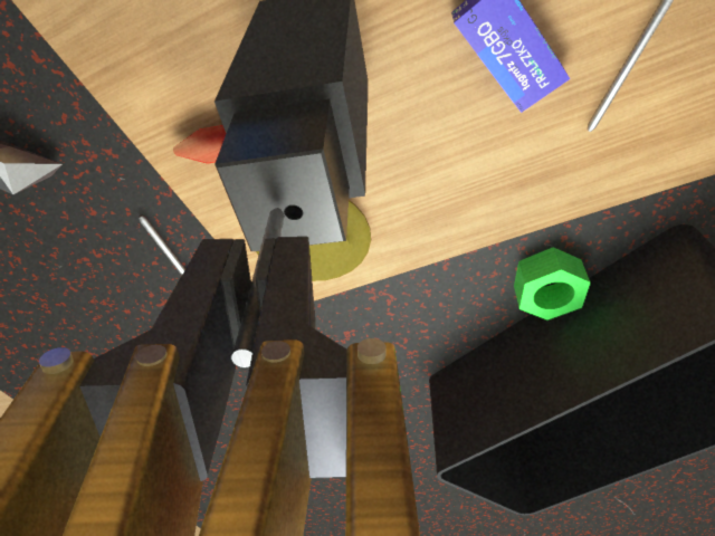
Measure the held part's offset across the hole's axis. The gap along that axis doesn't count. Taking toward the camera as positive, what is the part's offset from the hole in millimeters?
1 mm
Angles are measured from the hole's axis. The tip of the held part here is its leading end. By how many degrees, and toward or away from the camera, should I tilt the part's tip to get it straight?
12 degrees, toward the camera.
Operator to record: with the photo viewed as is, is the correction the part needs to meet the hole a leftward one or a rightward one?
Rightward
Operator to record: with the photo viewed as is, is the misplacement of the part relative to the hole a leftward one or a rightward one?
Leftward
